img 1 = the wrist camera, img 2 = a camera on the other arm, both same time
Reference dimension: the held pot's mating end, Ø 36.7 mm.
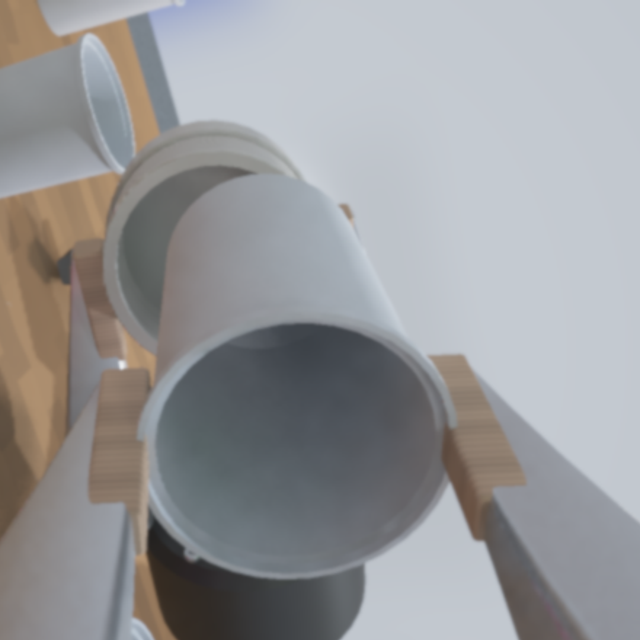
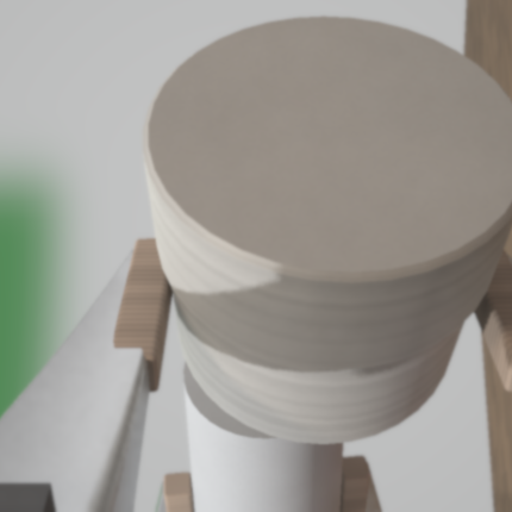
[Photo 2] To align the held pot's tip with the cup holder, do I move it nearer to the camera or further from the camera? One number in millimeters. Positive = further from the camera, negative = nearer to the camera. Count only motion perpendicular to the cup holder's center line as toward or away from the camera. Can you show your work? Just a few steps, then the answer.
Photo 2: tip at x=265, y=368, cup holder at x=314, y=316
Photo 1: tip at x=262, y=266, cup holder at x=216, y=266
Let g be the gap along the axis, d the offset away from photo 2's camera, and s the offset to the right in photo 2
s ≈ -9.5 mm
In photo 2 it looks 12.8 mm out along the axis: 0.57 g - 0.82 d - 0.05 s = 12.8
In photo 1 it looks 1.0 mm out along the axis: 0.25 g - 0.96 d + 0.11 s = 1.0
Solving: g = 29.7 mm, d = 5.6 mm
Answer: -5.6

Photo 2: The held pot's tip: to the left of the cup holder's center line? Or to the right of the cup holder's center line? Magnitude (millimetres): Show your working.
Tip at x=265, y=368, cup holder at x=314, y=316
Gap along the axis ≈ 30.6 mm
Pushed straight in, it lands at x=267, y=287
Its miss has a component of 49.4 px to the left
Scale that way ≈ 5.23 px/mm
Offset = 49.4 / 5.23 = 9.4 mm
Answer: 9.4 mm left

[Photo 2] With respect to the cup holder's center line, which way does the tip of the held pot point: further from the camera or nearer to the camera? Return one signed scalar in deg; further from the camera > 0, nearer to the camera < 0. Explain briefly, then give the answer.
Tip at x=265, y=368
50 mm back along its center line: x=266, y=489
If it were straight, that would be at x=263, y=462
The difference has a component of 27.0 px nearer to the camera
At about 3.58 px/mm, that's 27.0 / 3.58 = 7.5 mm
Its rear end leans asin(7.5 / 50) = 9° that way, so its tip points further from the camera
Answer: 9

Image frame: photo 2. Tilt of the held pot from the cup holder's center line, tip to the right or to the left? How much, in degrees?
2° left
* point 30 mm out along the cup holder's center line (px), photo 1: x=220, y=305
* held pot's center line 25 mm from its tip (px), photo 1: x=272, y=326
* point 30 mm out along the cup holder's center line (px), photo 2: x=306, y=394
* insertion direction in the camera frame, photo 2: [0.00, -0.66, -0.76]
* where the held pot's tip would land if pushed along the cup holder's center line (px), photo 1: x=251, y=231

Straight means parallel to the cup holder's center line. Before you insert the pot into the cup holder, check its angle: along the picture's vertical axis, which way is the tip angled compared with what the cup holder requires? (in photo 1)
Up

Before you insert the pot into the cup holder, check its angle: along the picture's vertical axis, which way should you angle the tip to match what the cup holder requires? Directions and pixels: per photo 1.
Down

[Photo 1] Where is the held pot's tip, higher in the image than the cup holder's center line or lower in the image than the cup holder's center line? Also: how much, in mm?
8.0 mm higher

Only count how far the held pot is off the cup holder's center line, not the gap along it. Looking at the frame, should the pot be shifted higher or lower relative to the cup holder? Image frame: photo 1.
Lower
